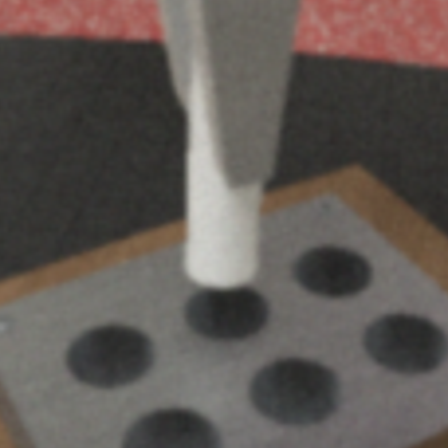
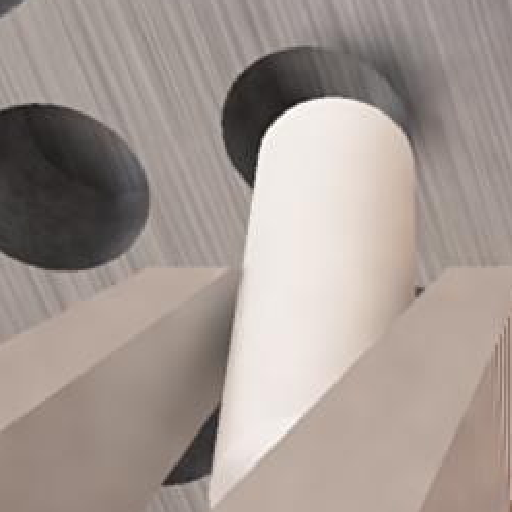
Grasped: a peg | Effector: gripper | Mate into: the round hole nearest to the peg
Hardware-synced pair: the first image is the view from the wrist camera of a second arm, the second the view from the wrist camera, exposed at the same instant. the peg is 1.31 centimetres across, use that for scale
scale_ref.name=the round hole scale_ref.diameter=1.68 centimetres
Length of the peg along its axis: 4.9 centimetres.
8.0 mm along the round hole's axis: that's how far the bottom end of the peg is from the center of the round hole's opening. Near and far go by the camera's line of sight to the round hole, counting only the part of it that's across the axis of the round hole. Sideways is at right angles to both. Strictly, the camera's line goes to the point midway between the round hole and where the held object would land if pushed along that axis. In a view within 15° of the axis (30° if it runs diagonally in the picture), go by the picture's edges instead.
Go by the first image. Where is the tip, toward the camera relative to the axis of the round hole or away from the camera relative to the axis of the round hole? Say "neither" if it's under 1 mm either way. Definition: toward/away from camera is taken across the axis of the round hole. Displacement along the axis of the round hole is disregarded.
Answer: away
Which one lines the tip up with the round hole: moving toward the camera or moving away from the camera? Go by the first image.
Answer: toward
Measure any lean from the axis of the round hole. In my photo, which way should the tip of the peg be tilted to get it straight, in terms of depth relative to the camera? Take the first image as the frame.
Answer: Away from the camera
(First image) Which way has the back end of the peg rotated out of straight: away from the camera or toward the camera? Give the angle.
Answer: Away from the camera, 8.4°
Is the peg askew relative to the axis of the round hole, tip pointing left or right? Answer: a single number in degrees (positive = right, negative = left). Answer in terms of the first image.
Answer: -2.3
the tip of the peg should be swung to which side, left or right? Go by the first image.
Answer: right
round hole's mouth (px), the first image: (227,311)
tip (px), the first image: (221,268)
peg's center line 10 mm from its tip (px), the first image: (223,221)
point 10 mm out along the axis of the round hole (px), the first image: (226,270)
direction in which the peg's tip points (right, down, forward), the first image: [-0.09, 0.84, 0.54]
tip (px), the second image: (337,165)
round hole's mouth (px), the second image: (316,133)
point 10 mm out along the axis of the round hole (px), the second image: (295,174)
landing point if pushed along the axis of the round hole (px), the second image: (352,132)
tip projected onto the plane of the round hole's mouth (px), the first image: (222,300)
